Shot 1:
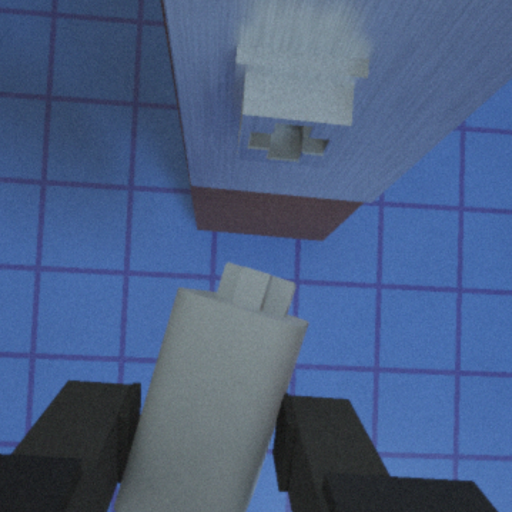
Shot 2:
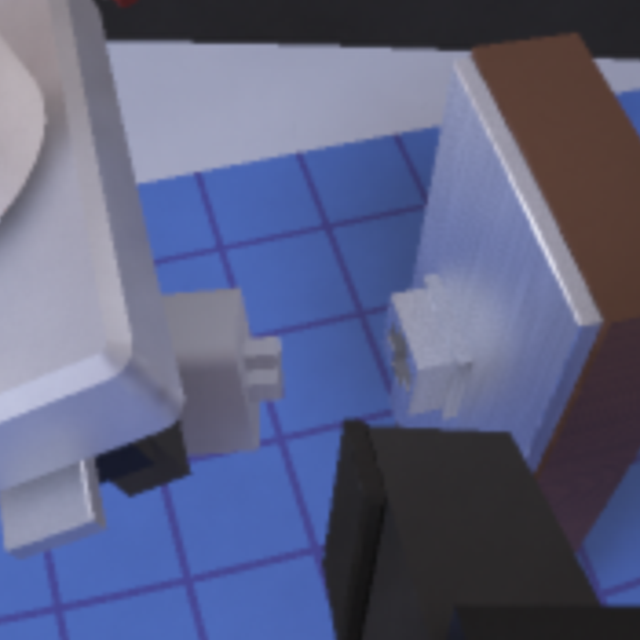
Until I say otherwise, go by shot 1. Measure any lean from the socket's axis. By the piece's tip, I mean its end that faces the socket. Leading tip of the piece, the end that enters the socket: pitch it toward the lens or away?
Away
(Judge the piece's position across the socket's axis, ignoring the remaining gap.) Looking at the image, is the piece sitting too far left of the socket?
Yes
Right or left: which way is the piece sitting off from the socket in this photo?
left
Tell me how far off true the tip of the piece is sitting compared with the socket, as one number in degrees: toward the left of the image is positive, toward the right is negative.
-13.4°
